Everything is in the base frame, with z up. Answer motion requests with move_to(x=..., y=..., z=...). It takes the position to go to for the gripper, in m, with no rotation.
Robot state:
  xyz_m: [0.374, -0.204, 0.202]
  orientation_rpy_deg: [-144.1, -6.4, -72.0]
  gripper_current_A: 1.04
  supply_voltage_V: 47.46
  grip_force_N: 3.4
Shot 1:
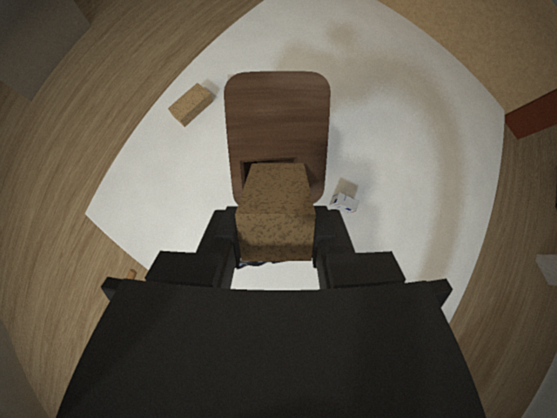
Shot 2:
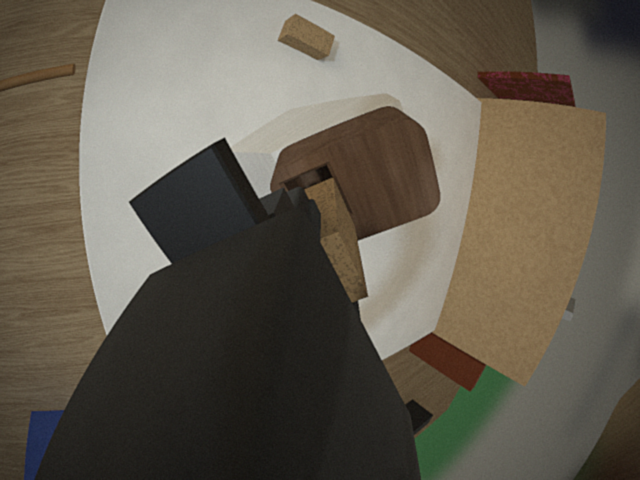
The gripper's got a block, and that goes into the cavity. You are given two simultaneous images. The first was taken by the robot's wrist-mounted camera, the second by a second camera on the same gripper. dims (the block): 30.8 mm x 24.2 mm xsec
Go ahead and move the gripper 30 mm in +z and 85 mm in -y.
move_to(x=0.374, y=-0.289, z=0.232)

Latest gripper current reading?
1.04 A
